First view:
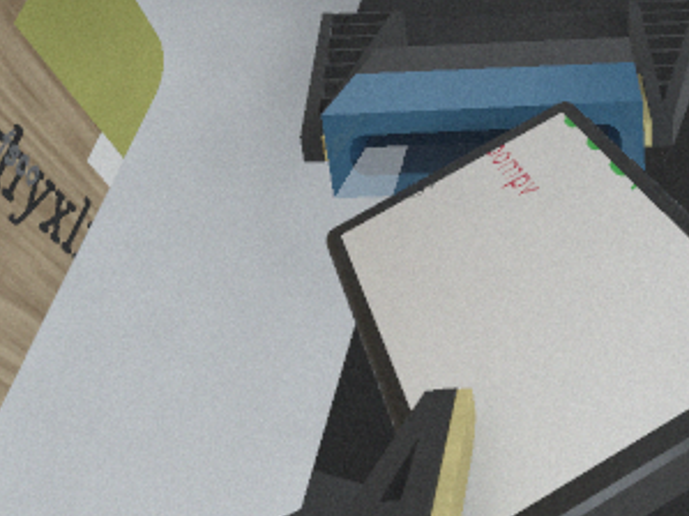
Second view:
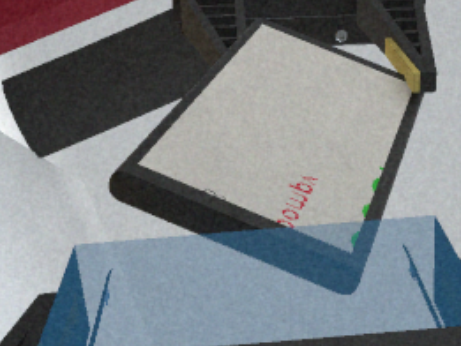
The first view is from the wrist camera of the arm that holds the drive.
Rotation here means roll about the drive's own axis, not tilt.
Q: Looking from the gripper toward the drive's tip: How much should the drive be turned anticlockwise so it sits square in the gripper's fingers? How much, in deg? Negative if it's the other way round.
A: -18
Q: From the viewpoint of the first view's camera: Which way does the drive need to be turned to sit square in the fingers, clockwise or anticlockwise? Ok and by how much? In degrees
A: 18° clockwise
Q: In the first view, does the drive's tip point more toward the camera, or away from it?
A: away
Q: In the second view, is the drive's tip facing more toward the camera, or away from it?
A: toward
